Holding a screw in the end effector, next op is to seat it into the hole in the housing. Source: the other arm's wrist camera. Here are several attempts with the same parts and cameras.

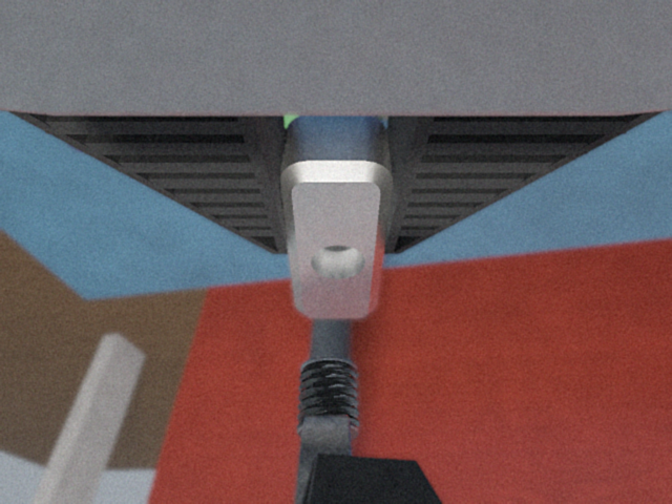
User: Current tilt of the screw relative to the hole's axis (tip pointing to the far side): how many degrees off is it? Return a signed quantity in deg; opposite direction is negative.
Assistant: 0
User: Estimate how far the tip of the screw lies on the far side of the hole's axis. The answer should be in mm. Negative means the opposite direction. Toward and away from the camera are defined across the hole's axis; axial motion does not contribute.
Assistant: -0.6
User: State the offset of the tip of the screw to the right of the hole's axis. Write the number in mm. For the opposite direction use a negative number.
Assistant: -1.6
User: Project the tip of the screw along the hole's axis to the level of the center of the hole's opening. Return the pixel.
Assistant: (330, 261)

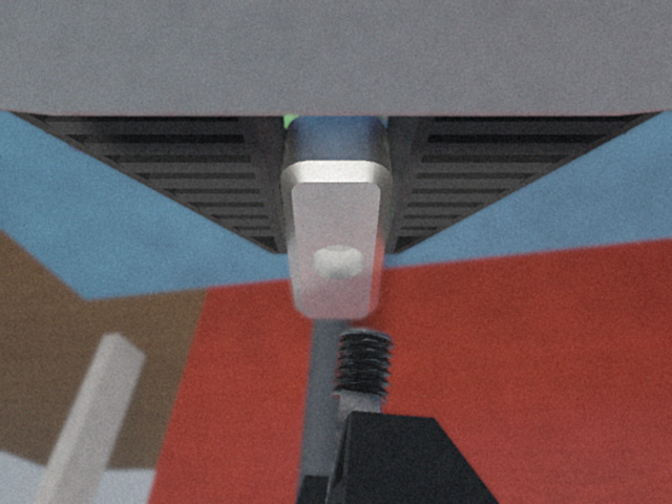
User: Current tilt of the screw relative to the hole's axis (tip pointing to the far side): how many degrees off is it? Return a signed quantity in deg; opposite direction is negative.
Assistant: -14
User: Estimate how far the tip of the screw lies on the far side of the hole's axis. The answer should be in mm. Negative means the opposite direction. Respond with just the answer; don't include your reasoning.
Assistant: -0.4
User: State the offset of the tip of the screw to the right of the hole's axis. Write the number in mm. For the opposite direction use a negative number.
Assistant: 5.0
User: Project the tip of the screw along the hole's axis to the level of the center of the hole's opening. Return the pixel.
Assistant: (363, 261)
